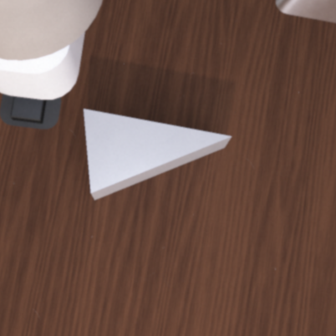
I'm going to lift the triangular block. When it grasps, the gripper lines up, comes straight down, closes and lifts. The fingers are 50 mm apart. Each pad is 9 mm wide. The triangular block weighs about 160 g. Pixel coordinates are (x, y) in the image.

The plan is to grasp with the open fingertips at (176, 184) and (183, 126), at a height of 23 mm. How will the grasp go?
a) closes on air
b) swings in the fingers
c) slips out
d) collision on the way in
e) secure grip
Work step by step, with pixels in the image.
Way in: clear.
The fingers overlap it by 18 mm from their tips.
Width at the pads: 26 mm
Once gripped, the pads press on it about 15° from head-on.
Weight: about 160 g
Center of mass: (135, 151), 38 mm horizontally from the middle of where it's gripped
The pads can hold that.
Answer: e
